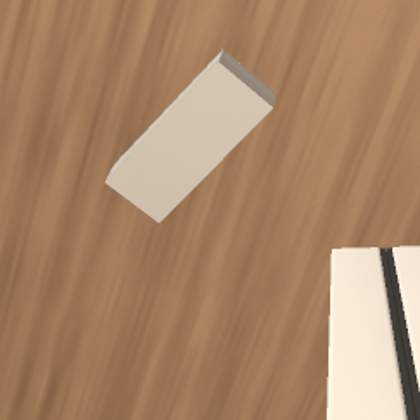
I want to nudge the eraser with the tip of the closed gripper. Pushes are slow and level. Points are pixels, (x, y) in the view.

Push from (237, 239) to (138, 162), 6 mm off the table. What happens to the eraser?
It slides, and turns clockwise by about 50° (seen from above).
